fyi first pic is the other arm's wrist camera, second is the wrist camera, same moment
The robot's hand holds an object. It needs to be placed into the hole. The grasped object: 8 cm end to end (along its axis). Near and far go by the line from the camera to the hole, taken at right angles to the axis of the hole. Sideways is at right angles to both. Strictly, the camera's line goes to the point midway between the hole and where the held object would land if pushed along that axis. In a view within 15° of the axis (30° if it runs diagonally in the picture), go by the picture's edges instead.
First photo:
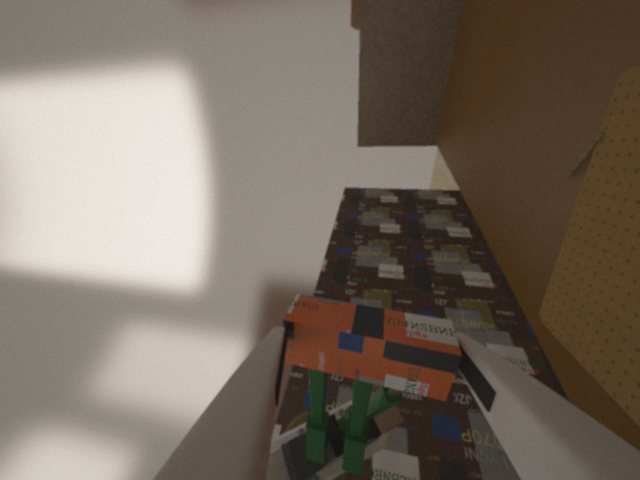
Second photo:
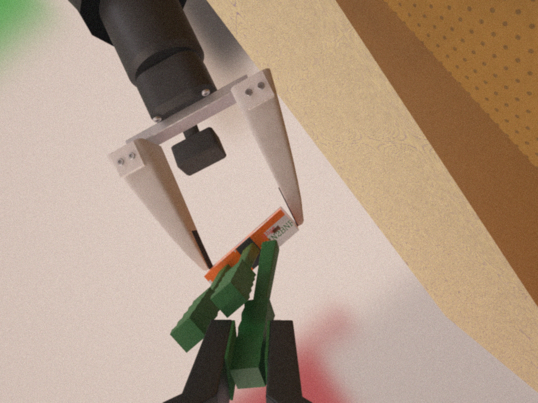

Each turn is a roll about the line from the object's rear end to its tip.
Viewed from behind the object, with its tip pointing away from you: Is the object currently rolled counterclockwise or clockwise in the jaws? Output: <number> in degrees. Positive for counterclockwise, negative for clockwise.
12.5

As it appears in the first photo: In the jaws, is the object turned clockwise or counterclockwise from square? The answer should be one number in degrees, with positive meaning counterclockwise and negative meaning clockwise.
-12.5

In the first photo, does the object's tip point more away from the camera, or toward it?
Toward

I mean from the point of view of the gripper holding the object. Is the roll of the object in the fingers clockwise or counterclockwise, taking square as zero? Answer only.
Counterclockwise
